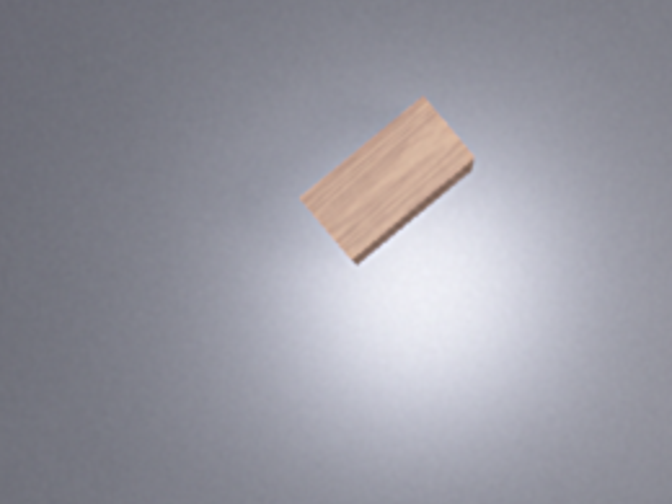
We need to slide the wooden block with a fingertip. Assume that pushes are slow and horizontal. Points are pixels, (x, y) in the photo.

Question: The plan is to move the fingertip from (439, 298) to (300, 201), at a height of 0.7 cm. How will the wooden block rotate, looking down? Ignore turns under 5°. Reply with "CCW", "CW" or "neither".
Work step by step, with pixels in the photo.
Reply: In the photo, it goes mostly left.
The center of mass is at (389, 183). Projected to the push's height, it's at (390, 187).
The push's line passes below the center of mass.
Pushing left, below the center of mass, turns it clockwise.
Answer: CW
